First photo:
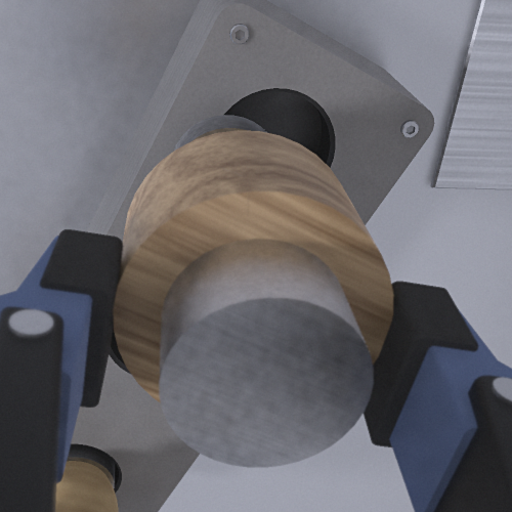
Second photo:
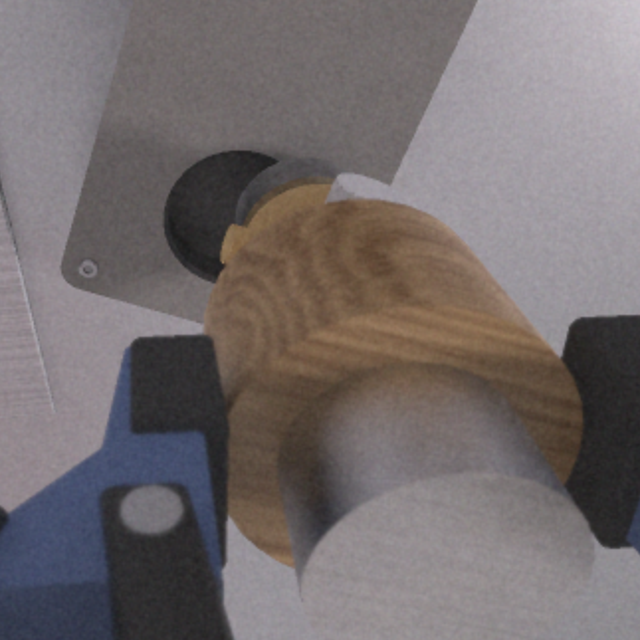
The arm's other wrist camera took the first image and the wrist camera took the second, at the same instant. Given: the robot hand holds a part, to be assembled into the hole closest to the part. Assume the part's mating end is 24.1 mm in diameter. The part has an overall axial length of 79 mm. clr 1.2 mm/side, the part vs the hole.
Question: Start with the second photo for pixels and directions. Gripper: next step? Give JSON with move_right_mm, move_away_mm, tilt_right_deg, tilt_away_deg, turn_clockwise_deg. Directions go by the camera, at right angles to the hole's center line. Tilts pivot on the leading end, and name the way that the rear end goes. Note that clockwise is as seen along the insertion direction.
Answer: {"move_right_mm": -11.4, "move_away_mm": 0.6, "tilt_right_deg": -2, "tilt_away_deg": -3, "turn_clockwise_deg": 0}
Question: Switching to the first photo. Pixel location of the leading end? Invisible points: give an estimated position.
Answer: [224, 164]
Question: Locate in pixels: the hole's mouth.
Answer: [272, 151]
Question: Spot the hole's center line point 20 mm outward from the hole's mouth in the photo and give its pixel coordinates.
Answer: [288, 188]
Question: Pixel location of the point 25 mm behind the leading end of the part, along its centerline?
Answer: [232, 209]
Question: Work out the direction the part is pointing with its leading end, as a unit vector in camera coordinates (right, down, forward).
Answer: [-0.04, -0.51, 0.86]
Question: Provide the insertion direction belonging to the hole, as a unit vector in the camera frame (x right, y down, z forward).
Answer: [-0.08, -0.55, 0.83]
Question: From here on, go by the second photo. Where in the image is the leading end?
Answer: [296, 210]
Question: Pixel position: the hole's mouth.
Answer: [237, 221]
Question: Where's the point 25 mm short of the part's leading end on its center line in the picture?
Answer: [324, 278]
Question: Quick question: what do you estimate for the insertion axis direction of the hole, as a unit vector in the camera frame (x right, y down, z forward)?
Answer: [0.02, -0.42, 0.91]
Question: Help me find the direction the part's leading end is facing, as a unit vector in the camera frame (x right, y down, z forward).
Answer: [-0.02, -0.46, 0.89]
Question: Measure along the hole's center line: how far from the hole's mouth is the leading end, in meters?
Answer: 0.003 m
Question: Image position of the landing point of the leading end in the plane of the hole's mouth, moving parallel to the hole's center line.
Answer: [294, 204]
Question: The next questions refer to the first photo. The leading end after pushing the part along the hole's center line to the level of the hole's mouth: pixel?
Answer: [222, 158]
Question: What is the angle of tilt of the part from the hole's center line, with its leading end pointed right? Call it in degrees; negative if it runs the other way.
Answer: 1.0
